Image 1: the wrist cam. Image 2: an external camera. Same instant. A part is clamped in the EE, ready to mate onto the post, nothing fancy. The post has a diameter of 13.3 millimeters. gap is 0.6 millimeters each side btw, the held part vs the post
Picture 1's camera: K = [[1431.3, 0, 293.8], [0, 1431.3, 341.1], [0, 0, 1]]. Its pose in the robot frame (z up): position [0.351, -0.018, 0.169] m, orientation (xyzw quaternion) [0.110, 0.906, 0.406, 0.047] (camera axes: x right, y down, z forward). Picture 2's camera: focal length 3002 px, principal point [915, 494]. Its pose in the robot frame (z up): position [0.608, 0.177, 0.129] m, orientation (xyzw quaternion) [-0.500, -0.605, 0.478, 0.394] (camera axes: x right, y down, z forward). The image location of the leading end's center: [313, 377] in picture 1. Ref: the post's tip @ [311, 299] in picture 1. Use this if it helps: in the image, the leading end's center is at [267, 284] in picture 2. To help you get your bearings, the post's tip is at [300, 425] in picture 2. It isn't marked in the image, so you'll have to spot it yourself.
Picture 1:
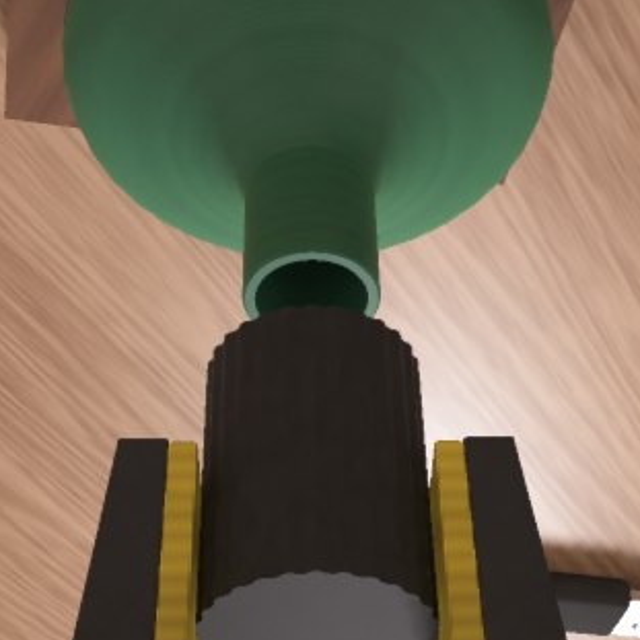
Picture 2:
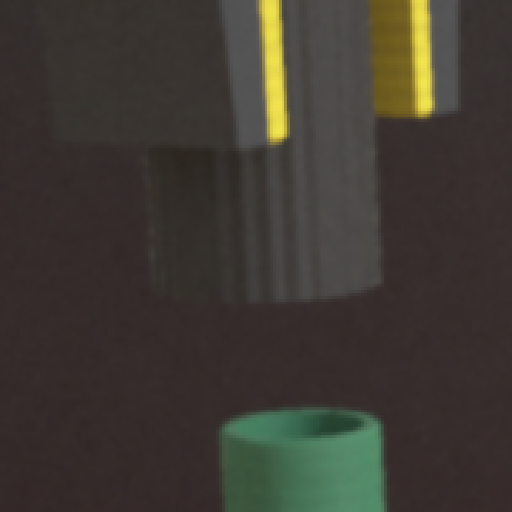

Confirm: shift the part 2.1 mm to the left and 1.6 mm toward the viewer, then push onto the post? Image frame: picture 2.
No. That move goes the wrong way. Shift the part 2.1 mm to the right and 1.6 mm toward the viewer. Then push it straight on.
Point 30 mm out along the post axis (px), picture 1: [315, 566]
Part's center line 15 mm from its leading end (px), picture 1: [315, 517]
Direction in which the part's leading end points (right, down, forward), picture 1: [0.00, -0.75, 0.67]
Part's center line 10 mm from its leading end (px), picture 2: [261, 165]
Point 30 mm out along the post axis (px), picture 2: [282, 70]
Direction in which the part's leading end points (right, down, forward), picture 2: [0.00, 0.97, 0.23]
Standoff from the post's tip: 12.0 mm
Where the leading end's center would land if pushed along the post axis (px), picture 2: [274, 422]
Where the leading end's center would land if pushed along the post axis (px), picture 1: [311, 280]
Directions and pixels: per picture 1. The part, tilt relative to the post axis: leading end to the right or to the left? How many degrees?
0.0 degrees
